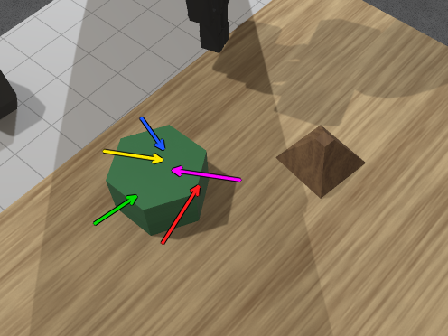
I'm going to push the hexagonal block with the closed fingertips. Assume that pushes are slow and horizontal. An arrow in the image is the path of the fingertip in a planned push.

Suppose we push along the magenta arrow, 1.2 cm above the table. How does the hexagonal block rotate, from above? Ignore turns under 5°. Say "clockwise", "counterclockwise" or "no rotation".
counterclockwise
